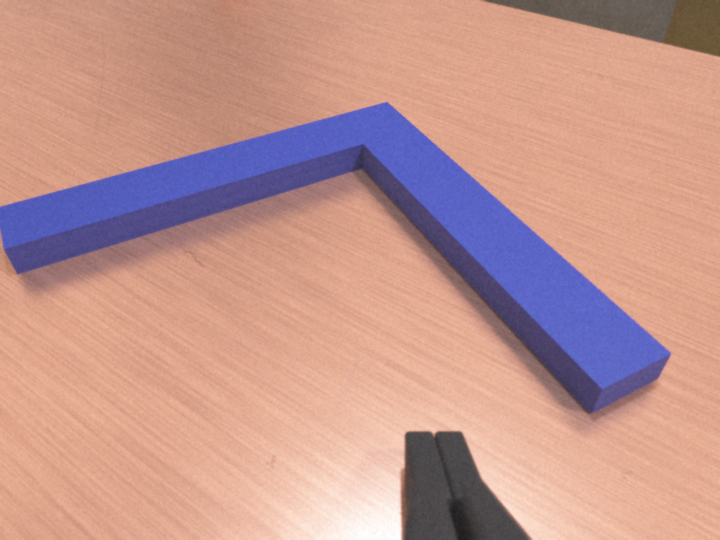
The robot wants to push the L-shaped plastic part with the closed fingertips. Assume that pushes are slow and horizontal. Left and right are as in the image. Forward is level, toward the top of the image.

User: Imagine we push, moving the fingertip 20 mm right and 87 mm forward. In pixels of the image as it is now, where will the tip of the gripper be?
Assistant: (472, 219)

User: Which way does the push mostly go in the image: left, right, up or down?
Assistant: up

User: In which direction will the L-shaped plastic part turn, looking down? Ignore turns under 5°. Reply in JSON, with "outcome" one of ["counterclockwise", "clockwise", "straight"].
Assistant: {"outcome": "counterclockwise"}
